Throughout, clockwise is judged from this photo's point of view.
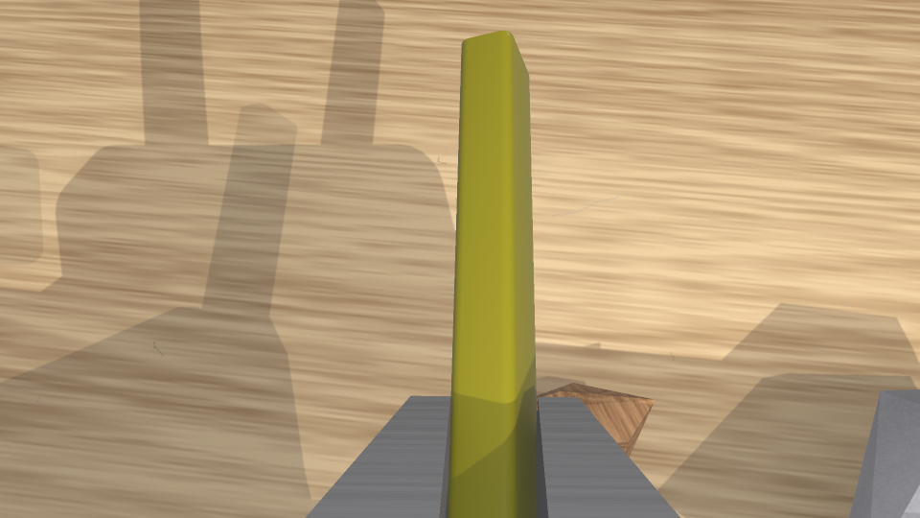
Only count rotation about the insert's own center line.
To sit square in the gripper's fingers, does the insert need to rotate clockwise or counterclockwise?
Clockwise
